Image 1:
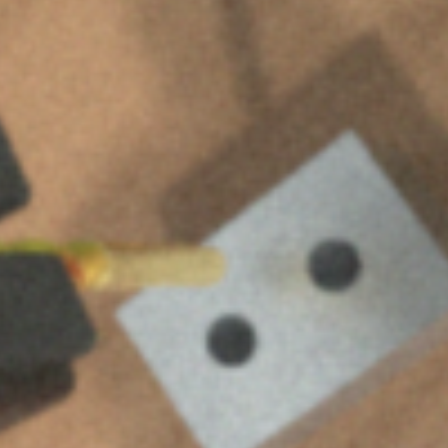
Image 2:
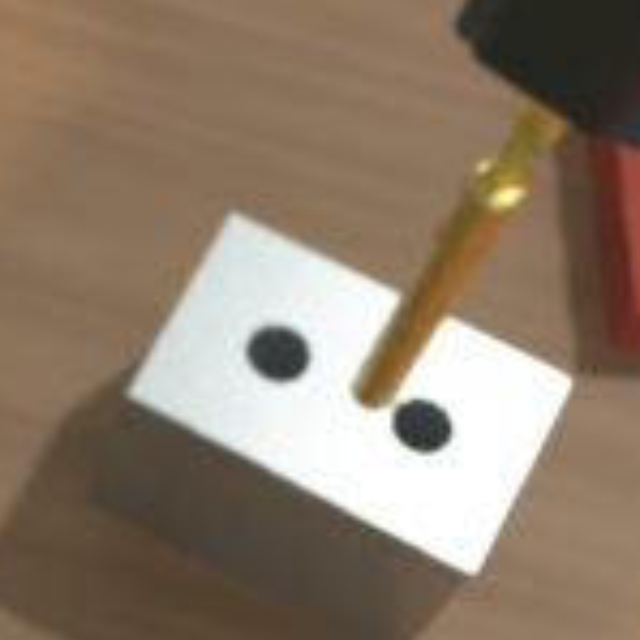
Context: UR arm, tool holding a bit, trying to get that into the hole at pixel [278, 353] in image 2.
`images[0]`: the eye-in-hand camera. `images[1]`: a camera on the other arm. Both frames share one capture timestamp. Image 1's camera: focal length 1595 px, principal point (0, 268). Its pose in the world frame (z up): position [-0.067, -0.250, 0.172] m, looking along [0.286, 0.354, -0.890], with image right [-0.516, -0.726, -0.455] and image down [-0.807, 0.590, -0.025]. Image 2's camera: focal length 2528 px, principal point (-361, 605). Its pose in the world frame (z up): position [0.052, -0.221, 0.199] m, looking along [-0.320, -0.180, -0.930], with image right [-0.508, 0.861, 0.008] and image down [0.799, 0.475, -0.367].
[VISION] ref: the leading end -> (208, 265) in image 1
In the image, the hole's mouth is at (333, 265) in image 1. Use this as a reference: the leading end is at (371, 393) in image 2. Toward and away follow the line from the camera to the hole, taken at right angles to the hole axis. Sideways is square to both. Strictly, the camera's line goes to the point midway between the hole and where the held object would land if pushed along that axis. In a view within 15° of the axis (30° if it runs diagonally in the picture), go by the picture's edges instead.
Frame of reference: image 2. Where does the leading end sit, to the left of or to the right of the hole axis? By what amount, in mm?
right, 6.8 mm
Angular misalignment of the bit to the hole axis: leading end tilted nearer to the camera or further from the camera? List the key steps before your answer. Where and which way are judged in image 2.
If it were straight, the bit would be seen about 31° from end-on
It's seen about 33° from end-on
Its tail end leans 33 - 31 = 2° further from the camera, so its leading end points nearer to the camera
Answer: nearer
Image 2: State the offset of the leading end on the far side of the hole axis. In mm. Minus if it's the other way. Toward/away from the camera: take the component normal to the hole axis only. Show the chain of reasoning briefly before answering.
Image 2: leading end at (371, 393), hole at (278, 353)
Image 1: leading end at (208, 265), hole at (333, 265)
Let g be the gap along the axis, d the offset away from image 2's camera, and s the offset to the right in image 2
s ≈ 6.8 mm
In image 2 it looks 0.3 mm out along the axis: 0.51 g + 0.86 d - 0.03 s = 0.3
In image 1 it looks 10.0 mm out along the axis: 0.26 g - 0.63 d + 0.73 s = 10.0
Solving: g = 8.5 mm, d = -4.5 mm
Answer: -4.5
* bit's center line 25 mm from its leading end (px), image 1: (92, 265)
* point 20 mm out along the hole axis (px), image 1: (260, 257)
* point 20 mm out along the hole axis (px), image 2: (355, 208)
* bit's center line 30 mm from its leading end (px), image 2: (525, 137)
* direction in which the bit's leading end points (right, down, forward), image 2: [-0.02, 0.40, 0.92]
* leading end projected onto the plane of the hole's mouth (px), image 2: (337, 447)
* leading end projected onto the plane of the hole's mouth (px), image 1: (241, 268)
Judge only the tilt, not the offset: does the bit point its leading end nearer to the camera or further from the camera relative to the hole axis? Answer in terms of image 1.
further
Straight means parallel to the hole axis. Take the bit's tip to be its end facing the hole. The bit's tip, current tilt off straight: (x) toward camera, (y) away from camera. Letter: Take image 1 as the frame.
y
